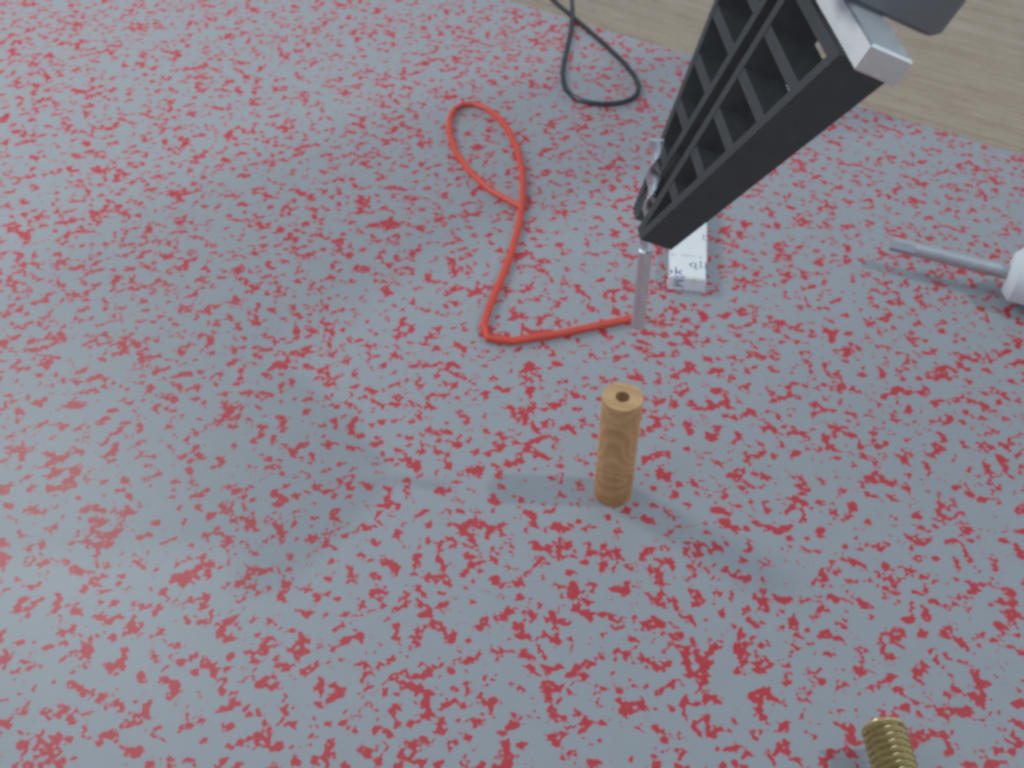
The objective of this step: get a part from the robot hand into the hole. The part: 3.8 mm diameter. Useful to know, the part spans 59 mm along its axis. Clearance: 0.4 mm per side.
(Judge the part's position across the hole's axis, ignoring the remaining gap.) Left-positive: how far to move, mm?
2.2 mm
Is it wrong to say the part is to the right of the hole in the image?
No
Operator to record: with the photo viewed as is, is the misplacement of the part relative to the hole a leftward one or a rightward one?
Rightward
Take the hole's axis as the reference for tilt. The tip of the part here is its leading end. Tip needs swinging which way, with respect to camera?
Away from the camera.
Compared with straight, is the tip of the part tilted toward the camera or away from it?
The tip is tilted 5° toward the camera.
